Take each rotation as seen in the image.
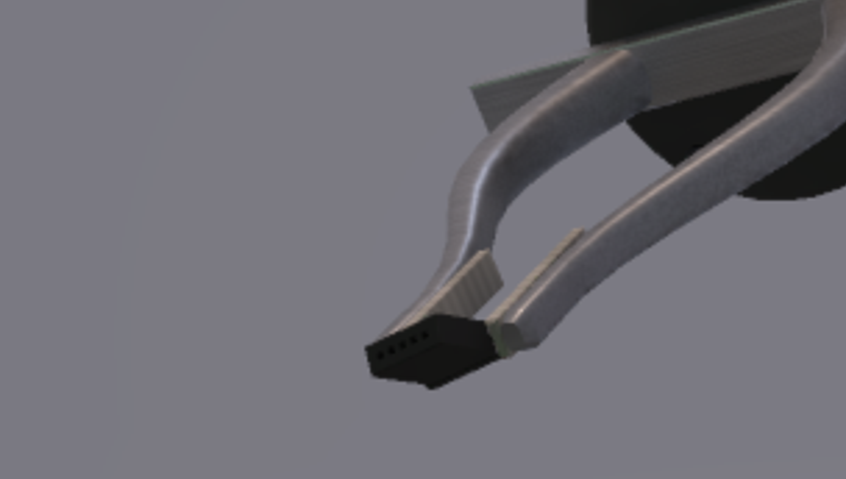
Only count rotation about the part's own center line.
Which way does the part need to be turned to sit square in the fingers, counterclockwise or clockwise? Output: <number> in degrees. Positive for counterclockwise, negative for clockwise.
-10
